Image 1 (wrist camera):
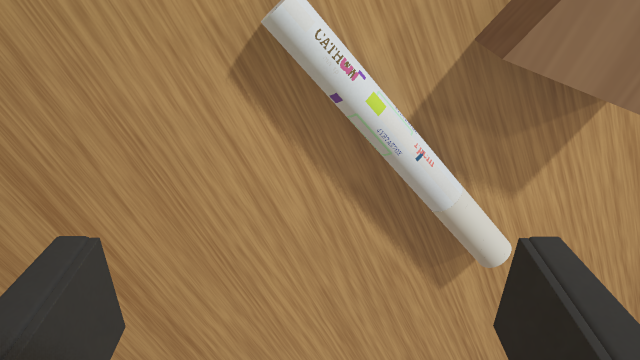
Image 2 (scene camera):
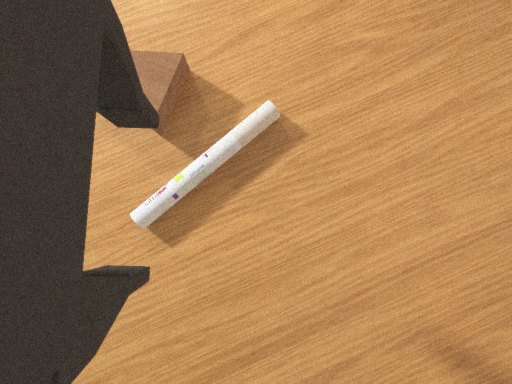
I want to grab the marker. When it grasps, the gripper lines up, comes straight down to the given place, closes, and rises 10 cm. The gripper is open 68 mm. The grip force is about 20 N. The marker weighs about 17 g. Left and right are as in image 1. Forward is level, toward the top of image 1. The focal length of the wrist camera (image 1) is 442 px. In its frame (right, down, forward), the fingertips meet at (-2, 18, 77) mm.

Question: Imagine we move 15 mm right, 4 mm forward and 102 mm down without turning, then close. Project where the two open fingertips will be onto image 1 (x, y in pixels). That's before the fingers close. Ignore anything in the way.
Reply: (260, 81) and (442, 83)

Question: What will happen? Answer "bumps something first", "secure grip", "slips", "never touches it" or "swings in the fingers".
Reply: secure grip

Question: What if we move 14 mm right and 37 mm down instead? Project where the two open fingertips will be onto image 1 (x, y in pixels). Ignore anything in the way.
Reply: (231, 177) and (504, 178)

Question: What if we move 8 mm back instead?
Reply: (126, 317) and (496, 317)

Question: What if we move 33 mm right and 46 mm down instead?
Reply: (309, 160) and (563, 162)

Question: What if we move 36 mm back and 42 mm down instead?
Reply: (196, 275) and (424, 274)
